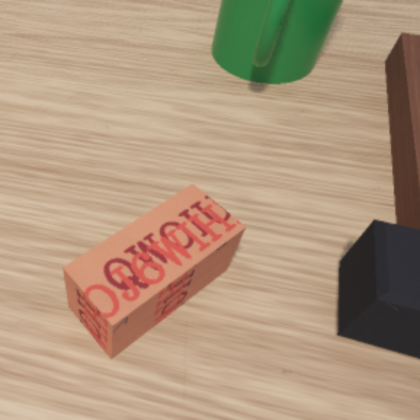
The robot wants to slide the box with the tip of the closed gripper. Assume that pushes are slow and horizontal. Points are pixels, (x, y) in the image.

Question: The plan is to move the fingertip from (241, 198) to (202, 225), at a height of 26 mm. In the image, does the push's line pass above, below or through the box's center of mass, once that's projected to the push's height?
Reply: Through it

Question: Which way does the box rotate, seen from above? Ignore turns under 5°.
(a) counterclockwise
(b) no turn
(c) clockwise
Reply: b
